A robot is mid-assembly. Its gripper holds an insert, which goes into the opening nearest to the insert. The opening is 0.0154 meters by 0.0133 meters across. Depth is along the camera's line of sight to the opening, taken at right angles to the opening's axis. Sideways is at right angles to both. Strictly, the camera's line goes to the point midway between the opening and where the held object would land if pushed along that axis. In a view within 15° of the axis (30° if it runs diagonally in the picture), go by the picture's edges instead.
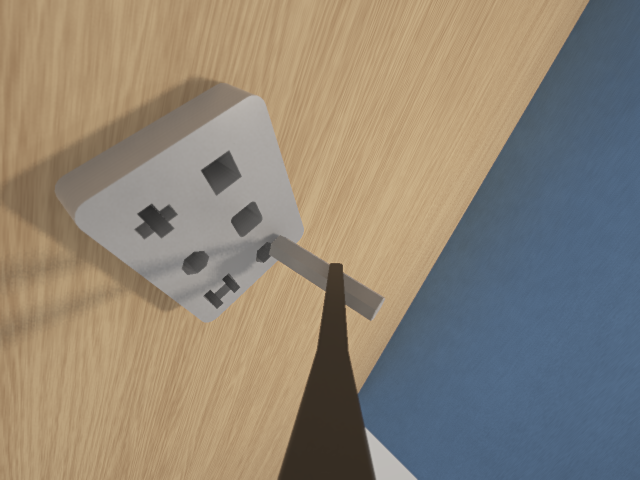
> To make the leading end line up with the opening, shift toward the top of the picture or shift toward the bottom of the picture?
Down

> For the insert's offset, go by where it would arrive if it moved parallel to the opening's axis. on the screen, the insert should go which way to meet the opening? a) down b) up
a

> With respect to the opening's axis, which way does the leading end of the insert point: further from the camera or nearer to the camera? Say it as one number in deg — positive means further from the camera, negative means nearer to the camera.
-7

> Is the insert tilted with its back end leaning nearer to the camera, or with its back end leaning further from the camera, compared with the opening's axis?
Further

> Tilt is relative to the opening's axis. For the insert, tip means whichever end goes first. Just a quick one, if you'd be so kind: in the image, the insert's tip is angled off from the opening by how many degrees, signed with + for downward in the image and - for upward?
+5°

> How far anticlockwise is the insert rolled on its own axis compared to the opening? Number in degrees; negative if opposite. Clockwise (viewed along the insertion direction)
-4
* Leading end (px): (276, 245)
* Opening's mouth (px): (265, 252)
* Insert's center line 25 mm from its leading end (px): (310, 266)
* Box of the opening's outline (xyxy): [255, 242, 274, 262]
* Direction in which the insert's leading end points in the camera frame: [-0.81, -0.47, 0.36]
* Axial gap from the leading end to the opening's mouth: 3 mm
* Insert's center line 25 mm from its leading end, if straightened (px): (306, 268)
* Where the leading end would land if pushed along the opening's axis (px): (273, 242)
